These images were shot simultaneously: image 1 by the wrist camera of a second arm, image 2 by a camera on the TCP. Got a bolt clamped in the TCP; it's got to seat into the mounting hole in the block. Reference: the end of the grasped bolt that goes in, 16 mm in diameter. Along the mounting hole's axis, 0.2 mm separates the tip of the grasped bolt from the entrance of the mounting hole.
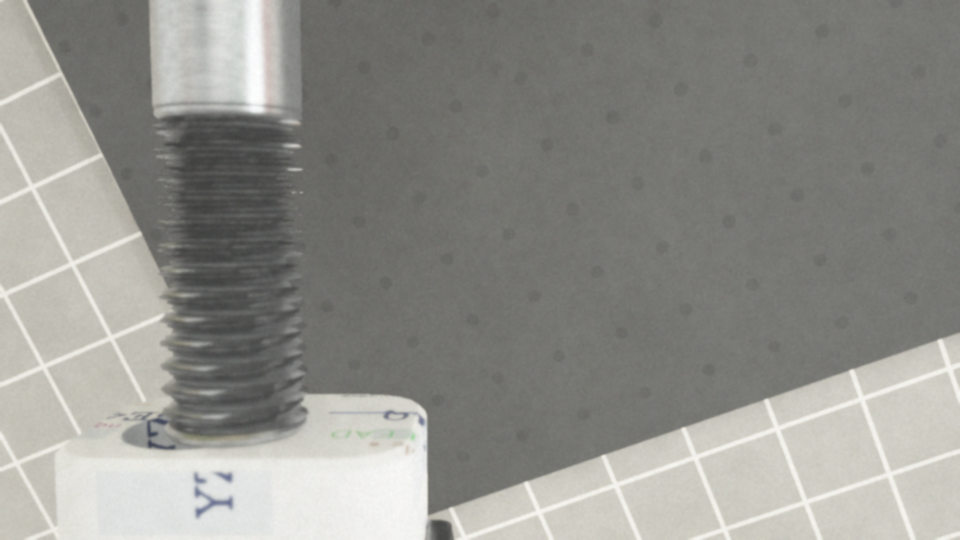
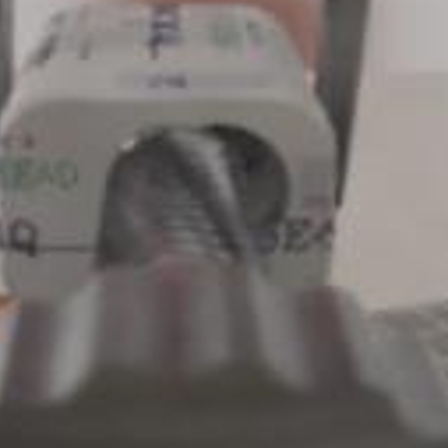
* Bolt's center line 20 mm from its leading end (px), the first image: x=233, y=252
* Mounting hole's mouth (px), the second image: x=216, y=193
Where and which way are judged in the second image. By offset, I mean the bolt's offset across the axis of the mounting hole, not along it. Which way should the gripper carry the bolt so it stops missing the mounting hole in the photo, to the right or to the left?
It should carry it to the right.
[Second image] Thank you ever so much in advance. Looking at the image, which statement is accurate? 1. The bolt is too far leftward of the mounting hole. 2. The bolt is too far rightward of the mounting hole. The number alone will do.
1
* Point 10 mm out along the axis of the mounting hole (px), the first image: x=197, y=341
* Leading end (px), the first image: x=237, y=429
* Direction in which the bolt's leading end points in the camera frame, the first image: [0.00, 1.00, 0.09]
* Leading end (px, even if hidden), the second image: x=175, y=187
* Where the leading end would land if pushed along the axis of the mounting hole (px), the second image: x=175, y=186
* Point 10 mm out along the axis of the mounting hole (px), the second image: x=220, y=229
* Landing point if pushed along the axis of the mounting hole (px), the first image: x=237, y=430
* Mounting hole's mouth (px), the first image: x=200, y=428
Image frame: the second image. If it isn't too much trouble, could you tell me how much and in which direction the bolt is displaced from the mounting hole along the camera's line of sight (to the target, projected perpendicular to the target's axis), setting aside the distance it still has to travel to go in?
1.2 mm toward the camera
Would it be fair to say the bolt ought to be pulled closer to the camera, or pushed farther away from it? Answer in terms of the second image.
pushed
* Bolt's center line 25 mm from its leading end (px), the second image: x=179, y=287
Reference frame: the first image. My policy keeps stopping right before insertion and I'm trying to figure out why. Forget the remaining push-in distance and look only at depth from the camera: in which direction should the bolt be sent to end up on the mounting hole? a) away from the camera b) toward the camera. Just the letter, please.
a
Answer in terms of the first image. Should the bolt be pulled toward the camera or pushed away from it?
pushed
